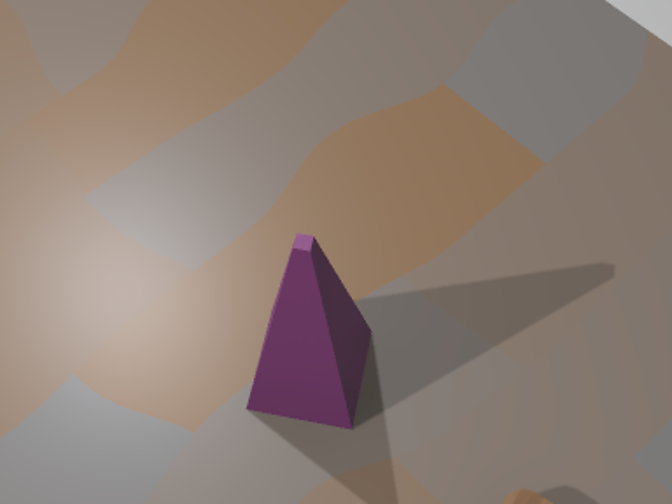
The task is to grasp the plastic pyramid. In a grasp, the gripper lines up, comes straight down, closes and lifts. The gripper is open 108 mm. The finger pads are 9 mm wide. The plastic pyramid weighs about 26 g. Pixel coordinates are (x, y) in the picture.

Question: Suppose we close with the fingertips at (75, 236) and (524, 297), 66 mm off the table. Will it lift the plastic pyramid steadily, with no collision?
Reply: Yes.
